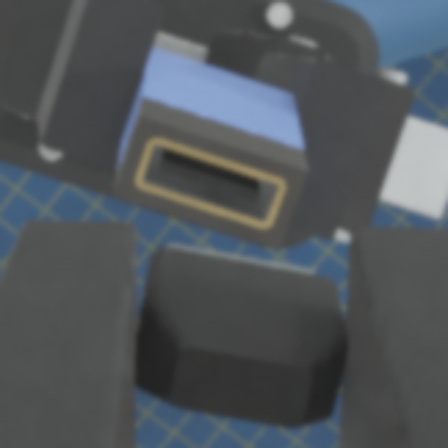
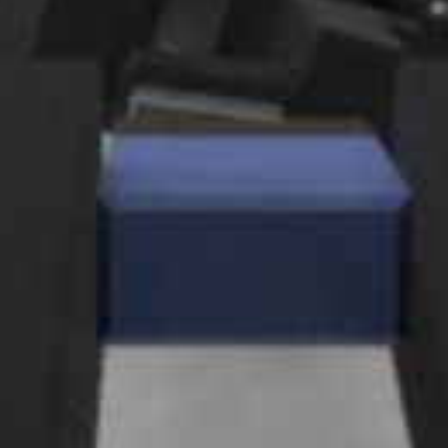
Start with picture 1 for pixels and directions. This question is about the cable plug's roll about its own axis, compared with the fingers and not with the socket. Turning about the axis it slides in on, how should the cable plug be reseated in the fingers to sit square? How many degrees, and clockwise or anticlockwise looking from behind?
9.9 degrees anticlockwise
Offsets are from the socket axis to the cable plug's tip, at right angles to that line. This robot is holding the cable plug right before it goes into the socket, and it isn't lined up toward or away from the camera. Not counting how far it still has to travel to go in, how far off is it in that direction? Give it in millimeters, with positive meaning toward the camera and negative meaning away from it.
-1 mm
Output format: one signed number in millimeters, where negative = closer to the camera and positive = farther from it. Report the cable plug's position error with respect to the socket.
1
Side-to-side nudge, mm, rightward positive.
-2 mm
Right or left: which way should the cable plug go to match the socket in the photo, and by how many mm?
Left, 2 mm
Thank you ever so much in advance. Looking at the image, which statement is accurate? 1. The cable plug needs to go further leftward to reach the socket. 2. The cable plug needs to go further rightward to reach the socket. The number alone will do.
1
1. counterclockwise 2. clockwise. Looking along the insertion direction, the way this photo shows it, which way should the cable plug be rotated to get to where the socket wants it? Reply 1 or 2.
2
